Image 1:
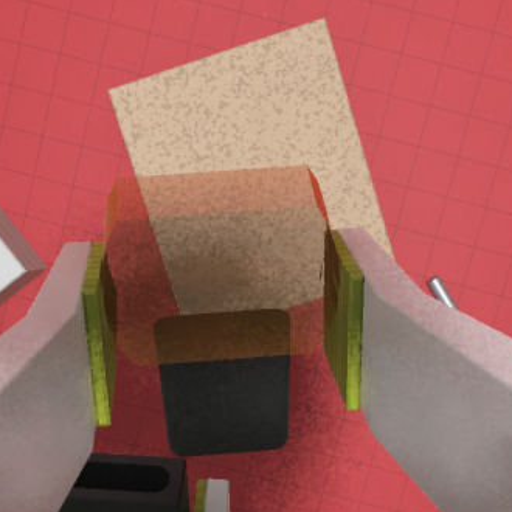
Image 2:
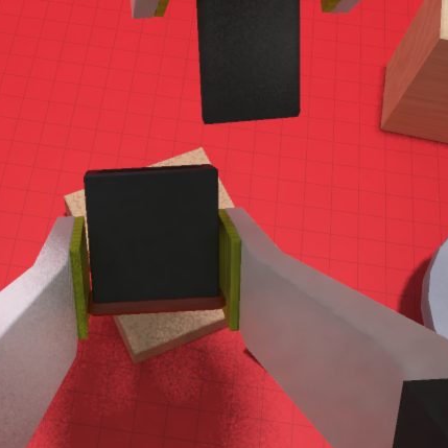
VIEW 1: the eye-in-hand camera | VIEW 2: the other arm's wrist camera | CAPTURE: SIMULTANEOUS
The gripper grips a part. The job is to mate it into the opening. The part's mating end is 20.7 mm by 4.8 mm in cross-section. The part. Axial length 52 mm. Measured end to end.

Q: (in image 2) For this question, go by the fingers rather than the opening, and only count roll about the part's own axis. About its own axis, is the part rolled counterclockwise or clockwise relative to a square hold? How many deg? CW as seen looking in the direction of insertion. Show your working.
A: Across its tip, its midline runs from (206, 124) to (296, 116)
Square in the fingers, that would run from (206, 124) to (296, 116)
So it's rolled about 0°
Answer: 0°

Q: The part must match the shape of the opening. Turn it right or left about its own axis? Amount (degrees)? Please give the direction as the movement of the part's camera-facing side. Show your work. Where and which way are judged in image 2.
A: Across its tip, its midline runs from (206, 124) to (296, 116)
Matched to the opening, that would run from (204, 124) to (298, 116)
So it's rolled about 9° right
Answer: Left, 9°

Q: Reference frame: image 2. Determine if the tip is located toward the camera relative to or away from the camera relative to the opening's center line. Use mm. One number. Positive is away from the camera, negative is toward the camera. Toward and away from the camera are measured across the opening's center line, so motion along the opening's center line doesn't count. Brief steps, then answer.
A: Image 2: tip at (251, 120), opening at (149, 169)
Image 1: tip at (228, 443), opening at (109, 476)
Let g be the gap along the axis, d the offset away from image 2's camera, and s the offset to the right in image 2
s ≈ 20.7 mm
In image 2 it looks 8.6 mm out along the axis: 1.0 g + 0.1 d - 0.01 s = 8.6
In image 1 it looks 1.7 mm out along the axis: 0.6 g + 0.72 d - 0.34 s = 1.7
Solving: g = 8.3 mm, d = 5.2 mm
Answer: 5.2
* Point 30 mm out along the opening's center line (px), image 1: (89, 359)
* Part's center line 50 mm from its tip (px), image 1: (215, 201)
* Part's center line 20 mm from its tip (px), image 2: (248, 13)
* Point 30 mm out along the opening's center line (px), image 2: (142, 6)
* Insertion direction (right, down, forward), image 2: [0.05, 0.95, 0.30]
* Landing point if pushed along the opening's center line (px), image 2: (251, 162)
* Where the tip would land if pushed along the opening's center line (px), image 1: (229, 472)

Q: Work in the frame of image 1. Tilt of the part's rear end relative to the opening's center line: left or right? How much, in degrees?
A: Left, 1°

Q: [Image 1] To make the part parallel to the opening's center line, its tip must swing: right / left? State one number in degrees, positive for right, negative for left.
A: -1
